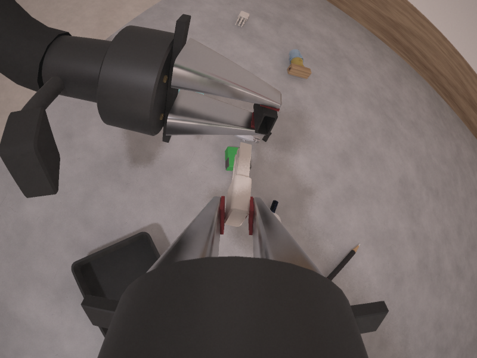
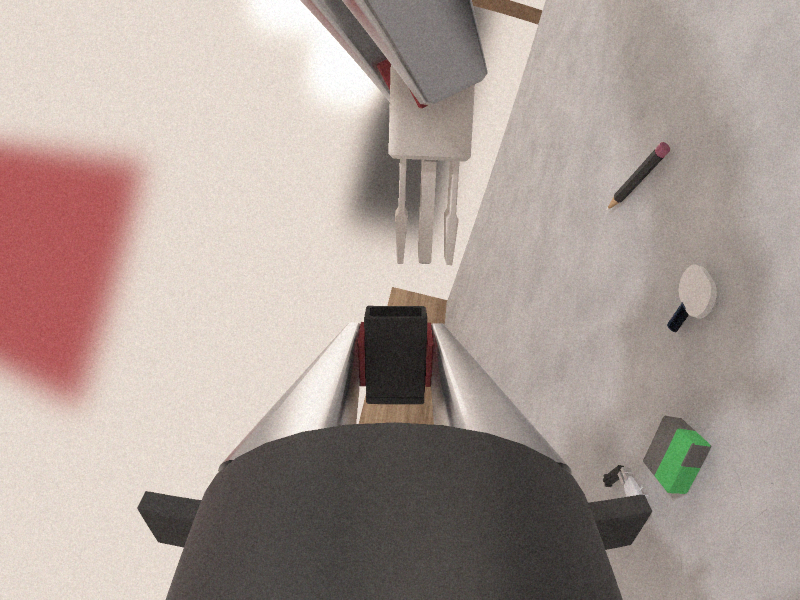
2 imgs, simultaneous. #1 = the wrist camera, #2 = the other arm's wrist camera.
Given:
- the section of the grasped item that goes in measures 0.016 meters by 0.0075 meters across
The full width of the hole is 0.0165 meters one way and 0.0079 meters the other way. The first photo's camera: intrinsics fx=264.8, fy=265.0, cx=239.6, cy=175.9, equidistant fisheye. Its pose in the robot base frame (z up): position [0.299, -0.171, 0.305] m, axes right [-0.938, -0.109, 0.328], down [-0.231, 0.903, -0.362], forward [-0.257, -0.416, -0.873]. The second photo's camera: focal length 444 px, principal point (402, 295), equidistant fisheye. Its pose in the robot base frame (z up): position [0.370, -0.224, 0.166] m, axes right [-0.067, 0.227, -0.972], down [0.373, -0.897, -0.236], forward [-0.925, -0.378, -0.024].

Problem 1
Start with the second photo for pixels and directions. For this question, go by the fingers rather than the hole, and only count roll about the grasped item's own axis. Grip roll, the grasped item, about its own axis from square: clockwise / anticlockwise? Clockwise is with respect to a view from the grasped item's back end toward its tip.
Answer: Clockwise
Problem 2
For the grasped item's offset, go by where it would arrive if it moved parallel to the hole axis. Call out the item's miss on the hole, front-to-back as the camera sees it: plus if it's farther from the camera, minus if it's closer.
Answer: -14.9 mm
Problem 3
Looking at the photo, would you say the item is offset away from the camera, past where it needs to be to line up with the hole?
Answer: No
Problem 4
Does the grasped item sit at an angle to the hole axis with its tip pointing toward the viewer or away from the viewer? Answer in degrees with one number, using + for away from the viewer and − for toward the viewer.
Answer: +5
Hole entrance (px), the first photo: (266, 125)
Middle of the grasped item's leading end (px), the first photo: (243, 150)
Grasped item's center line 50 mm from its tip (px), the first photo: (235, 218)
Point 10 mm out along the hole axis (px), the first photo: (267, 135)
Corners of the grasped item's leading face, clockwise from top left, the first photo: (240, 141), (251, 144), (245, 158), (234, 155)
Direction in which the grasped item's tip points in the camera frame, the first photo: [0.09, -0.80, 0.59]
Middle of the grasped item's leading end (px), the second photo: (424, 259)
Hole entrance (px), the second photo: (395, 311)
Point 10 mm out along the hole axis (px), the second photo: (396, 281)
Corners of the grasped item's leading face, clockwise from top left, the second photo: (397, 254), (449, 255), (452, 265), (397, 263)
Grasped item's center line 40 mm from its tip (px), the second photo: (431, 106)
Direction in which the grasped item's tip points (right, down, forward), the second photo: [-0.03, 0.91, 0.42]
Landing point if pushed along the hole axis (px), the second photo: (422, 331)
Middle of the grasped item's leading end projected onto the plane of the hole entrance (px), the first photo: (242, 128)
